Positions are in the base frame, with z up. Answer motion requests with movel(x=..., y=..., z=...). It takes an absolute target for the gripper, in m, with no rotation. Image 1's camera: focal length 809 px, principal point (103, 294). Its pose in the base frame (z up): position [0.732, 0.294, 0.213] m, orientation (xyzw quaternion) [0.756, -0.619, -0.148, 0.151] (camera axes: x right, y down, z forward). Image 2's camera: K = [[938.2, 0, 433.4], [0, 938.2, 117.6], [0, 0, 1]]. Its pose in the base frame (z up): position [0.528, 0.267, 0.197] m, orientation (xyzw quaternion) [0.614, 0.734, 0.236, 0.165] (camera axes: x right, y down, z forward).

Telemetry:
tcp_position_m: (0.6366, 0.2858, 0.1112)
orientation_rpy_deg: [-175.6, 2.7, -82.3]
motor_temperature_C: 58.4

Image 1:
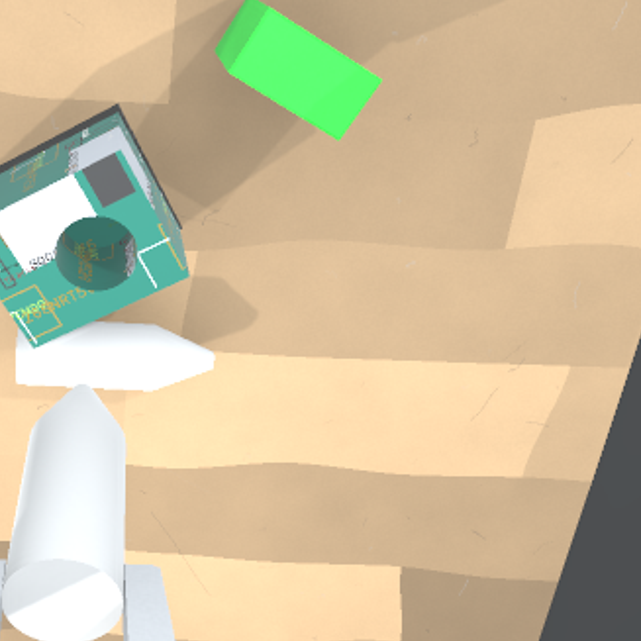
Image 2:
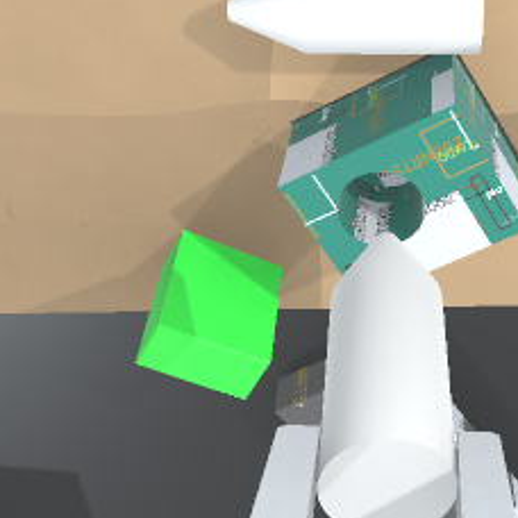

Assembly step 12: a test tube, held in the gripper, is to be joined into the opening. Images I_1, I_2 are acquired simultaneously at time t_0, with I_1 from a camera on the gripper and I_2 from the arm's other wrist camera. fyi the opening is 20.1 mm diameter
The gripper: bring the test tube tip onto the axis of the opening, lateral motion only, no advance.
movel(x=0.6529, y=0.2860, z=0.1124)
